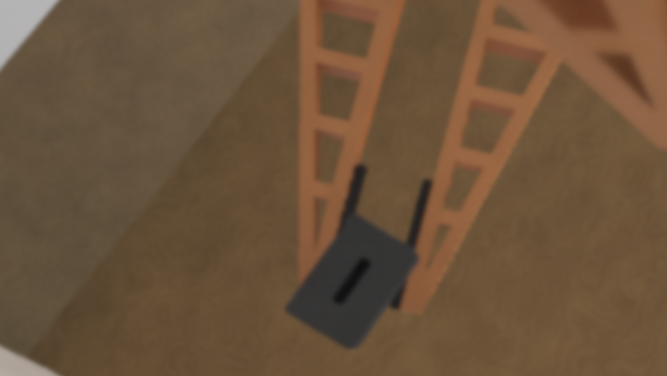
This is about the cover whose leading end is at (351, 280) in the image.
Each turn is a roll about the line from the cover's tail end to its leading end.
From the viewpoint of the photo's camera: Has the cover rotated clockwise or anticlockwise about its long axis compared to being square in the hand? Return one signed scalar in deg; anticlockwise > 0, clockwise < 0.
-20

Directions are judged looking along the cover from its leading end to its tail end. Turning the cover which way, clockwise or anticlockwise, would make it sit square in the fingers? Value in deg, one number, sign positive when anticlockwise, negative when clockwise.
20

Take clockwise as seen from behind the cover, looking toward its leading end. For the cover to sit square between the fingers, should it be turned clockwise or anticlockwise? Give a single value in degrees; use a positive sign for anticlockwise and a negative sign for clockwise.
-20
